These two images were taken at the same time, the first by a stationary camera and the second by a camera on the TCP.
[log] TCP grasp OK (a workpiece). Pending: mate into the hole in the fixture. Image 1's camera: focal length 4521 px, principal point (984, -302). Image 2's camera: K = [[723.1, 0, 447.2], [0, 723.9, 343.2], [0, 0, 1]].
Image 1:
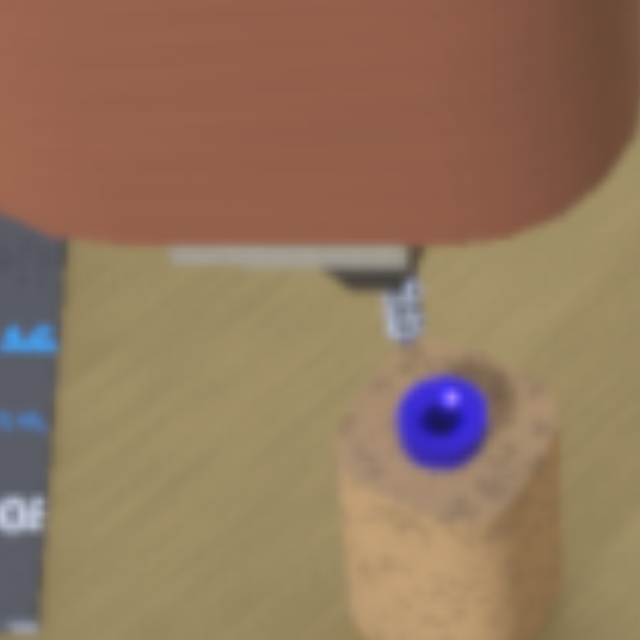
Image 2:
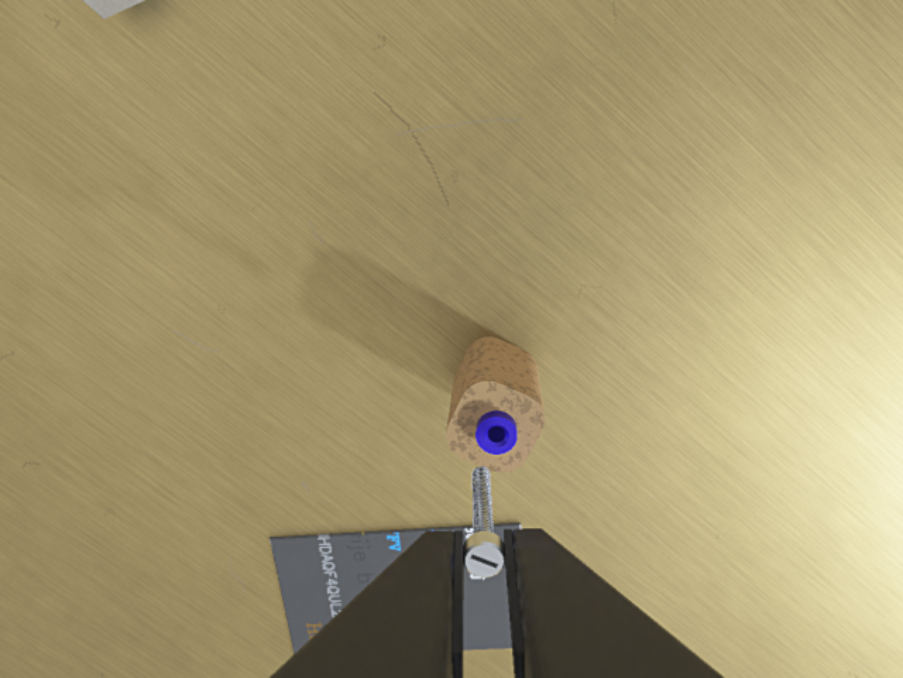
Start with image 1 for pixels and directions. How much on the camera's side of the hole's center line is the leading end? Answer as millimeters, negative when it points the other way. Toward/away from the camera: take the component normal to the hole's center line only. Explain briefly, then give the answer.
Image 1: leading end at (406, 328), hole at (441, 414)
Image 2: leading end at (481, 473), hole at (496, 435)
Let g be the gap along the axis, d the offset away from image 1's camera, and s the offset to the right in image 1
s ≈ -3.1 mm
In image 1 it looks 9.3 mm out along the axis: 0.55 g + 0.84 d = 9.3
In image 2 it looks -3.4 mm across the axis (right is positive): -0.99 d - 0.15 s = -3.4
Solving: g = 10.9 mm, d = 3.9 mm
Final answer: -3.9

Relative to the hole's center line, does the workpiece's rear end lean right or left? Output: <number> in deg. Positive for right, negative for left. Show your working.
Leading end at (406, 328)
10 mm back along its center line: (400, 277)
If it were straight, that would be at (402, 274)
The difference has a component of 2.3 px left
At about 9.64 px/mm, that's 2.3 / 9.64 = 0.2 mm
Its rear end leans asin(0.2 / 10) = 1° that way, so its leading end points right
Final answer: -1

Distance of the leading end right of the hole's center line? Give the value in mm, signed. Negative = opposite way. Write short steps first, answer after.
Leading end at (406, 328), hole at (441, 414)
Gap along the axis ≈ 11.0 mm
Pushed straight in, it lands at (410, 386)
Its miss has a component of 29.1 px left
Scale that way ≈ 9.35 px/mm
Offset = 29.1 / 9.35 = 3.1 mm
Final answer: -3.1
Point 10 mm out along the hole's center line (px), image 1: (438, 362)
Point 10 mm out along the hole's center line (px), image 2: (496, 456)
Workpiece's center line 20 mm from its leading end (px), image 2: (483, 525)
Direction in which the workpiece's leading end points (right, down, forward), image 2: [0.02, -0.34, 0.94]
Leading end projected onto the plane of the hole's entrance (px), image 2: (481, 450)

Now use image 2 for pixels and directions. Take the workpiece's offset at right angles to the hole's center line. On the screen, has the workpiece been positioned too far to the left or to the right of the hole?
It has been positioned too far to the left.

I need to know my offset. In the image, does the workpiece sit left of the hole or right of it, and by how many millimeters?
Left of it, 3.4 mm
